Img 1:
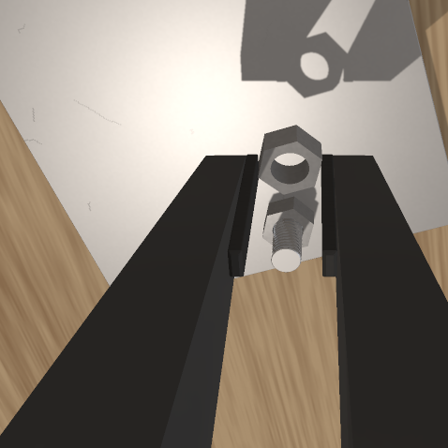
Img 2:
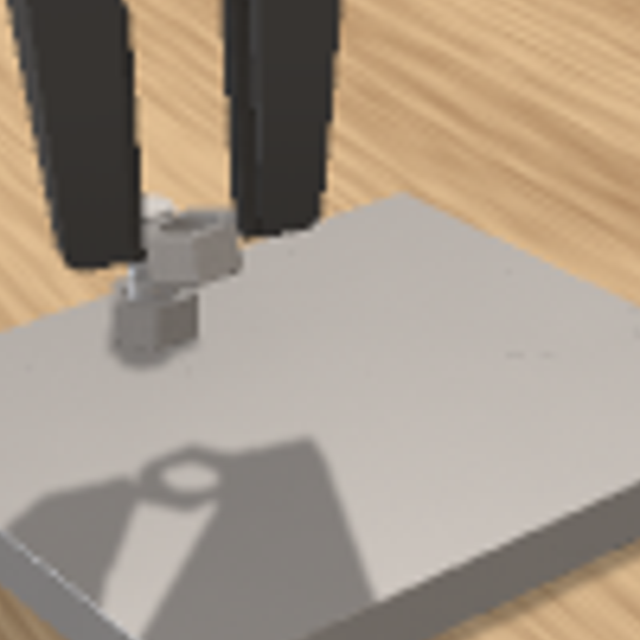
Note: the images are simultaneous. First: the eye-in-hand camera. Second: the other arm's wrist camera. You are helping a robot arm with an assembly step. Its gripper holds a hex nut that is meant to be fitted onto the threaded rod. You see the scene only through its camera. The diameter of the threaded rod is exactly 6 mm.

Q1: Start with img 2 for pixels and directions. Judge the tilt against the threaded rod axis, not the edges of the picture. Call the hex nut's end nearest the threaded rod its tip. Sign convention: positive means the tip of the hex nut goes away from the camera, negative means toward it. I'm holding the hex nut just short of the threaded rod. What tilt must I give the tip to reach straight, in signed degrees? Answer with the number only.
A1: 7

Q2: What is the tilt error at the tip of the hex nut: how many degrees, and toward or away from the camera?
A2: 7° toward the camera

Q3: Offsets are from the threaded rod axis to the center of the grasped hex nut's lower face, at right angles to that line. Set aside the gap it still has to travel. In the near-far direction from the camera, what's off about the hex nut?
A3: It's too near the camera.

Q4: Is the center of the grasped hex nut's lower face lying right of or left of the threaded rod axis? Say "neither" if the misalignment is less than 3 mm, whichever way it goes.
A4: right

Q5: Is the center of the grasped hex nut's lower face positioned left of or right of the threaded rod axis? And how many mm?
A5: right, 4.7 mm

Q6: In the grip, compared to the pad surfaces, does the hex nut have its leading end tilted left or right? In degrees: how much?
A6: Unclear from this view: probably between 11° left and 20° right. I'd look again from closer, or from another side.

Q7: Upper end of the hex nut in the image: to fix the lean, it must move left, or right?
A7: right
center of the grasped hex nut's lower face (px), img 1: [289, 150]
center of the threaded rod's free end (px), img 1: [285, 260]
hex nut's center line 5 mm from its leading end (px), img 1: [290, 168]
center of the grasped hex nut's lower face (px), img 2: [196, 271]
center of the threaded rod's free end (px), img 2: [148, 205]
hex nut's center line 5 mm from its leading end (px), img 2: [190, 224]
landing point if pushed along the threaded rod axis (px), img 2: [198, 296]
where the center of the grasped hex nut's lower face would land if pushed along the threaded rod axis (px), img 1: [290, 143]

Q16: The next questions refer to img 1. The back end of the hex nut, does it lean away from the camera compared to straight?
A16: Yes

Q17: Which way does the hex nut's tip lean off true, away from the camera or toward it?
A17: Toward
